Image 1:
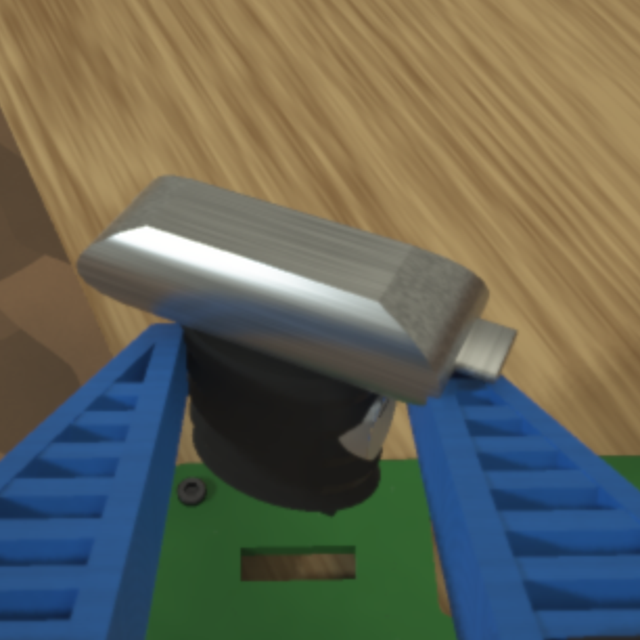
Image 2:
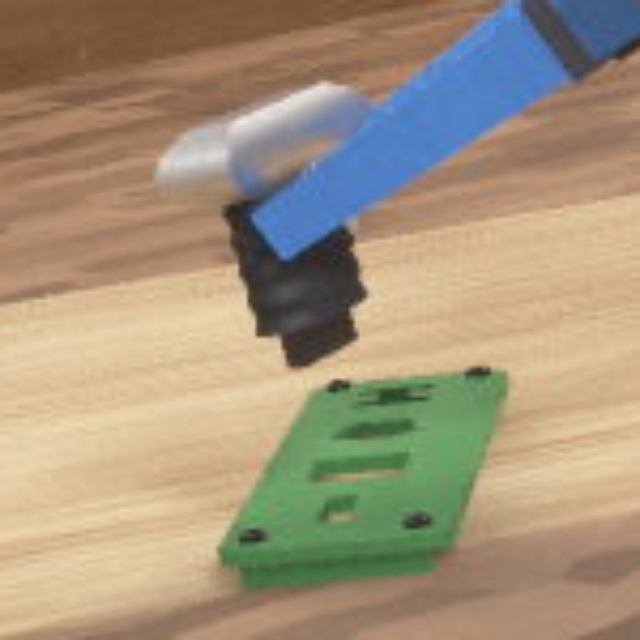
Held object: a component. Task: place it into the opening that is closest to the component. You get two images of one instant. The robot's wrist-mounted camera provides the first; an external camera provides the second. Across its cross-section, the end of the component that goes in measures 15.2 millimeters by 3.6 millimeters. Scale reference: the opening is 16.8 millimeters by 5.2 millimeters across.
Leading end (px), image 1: (285, 485)
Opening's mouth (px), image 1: (298, 563)
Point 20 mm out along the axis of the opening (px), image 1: (298, 497)
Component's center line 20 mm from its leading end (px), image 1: (282, 378)
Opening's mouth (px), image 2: (337, 508)
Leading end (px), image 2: (324, 355)
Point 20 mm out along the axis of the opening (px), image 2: (322, 385)
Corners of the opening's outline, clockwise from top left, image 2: (328, 497), (359, 494), (347, 519), (314, 522)
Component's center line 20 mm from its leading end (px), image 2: (290, 234)
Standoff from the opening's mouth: 25.2 mm
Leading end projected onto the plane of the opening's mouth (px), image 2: (343, 510)
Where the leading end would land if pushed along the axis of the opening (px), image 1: (287, 570)

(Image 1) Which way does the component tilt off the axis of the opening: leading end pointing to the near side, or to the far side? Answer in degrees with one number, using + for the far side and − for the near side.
-8

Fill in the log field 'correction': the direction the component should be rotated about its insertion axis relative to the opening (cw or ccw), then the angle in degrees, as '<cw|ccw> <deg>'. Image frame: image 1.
ccw 27

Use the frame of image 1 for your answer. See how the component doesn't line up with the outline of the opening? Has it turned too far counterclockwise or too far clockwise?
clockwise

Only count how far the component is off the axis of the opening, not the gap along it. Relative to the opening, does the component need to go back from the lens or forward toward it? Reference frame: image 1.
Back from the lens, 1.1 mm.

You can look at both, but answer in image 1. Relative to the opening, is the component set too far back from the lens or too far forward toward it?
Too far forward toward the lens, 1.1 mm.

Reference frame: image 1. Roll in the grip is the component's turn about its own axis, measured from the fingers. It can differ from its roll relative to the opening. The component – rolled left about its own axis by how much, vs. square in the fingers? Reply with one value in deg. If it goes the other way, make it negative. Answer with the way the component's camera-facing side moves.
27

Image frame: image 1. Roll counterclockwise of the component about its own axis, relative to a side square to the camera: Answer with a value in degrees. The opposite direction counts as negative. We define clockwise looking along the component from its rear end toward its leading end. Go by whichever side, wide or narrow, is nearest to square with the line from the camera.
-28

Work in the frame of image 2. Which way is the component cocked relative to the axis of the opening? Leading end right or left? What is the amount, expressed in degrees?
8 deg right
